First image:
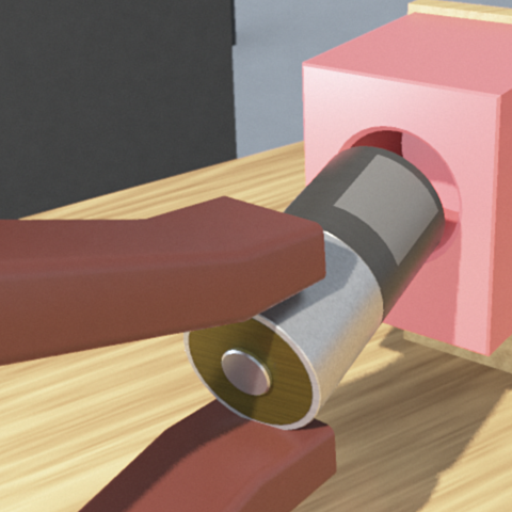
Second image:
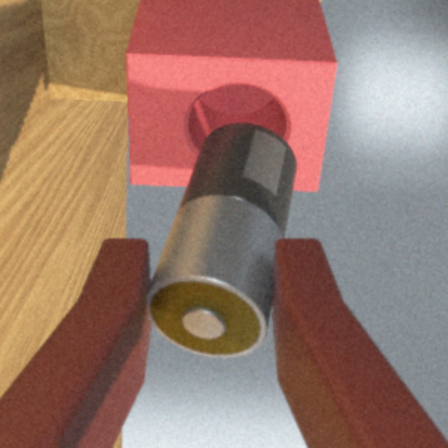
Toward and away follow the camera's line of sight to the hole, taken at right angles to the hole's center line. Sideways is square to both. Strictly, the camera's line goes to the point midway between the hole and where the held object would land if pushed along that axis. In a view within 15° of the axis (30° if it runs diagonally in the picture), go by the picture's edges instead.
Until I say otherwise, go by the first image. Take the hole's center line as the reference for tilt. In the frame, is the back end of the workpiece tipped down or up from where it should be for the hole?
down

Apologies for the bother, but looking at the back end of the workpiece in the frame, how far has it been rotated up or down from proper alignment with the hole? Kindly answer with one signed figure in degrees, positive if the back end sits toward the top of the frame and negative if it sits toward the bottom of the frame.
-12°

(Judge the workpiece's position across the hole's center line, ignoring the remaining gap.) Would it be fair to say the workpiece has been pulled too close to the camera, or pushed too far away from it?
pulled

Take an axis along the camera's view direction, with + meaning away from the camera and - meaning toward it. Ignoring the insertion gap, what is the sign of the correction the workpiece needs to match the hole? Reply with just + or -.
+
